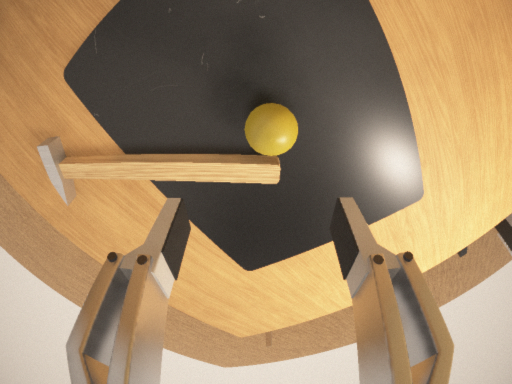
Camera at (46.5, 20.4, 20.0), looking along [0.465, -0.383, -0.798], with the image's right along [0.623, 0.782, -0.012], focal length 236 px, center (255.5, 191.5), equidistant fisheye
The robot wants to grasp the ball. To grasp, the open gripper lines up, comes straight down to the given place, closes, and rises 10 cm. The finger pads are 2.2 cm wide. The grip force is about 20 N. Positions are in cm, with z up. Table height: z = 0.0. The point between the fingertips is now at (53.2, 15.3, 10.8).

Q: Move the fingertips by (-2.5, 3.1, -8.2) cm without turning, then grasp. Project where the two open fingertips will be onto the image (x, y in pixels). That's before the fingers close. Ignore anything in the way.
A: (219, 100) and (324, 100)

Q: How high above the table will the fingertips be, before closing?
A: 2.7 cm

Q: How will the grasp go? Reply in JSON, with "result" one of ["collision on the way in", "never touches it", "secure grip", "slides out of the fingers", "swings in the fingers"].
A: {"result": "slides out of the fingers"}

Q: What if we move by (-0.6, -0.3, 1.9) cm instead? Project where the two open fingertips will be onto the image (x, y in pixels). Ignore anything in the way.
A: (165, 235) and (330, 236)

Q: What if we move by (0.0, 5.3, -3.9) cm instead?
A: (263, 128) and (385, 133)

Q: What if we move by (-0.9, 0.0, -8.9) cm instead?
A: (206, 135) and (300, 134)

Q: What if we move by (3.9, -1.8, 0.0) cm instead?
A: (214, 261) and (332, 259)

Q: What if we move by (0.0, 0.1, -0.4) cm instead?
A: (190, 208) and (333, 207)

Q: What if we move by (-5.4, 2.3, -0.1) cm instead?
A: (137, 115) and (321, 108)

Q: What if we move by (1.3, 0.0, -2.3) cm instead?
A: (210, 201) and (332, 200)

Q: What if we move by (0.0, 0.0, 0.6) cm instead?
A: (185, 221) and (335, 221)
